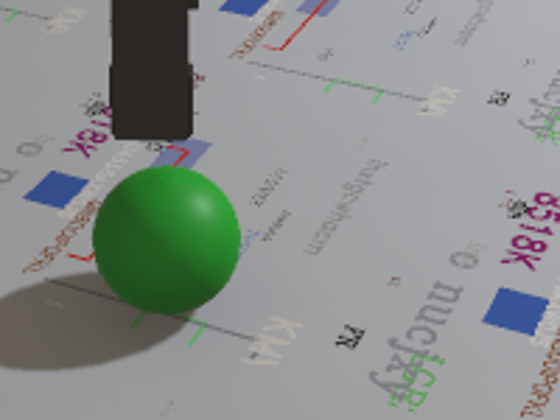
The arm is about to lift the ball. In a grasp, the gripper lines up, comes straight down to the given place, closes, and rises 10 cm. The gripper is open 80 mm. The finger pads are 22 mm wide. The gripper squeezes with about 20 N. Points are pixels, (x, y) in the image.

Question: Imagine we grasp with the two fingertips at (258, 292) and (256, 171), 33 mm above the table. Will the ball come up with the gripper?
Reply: No.
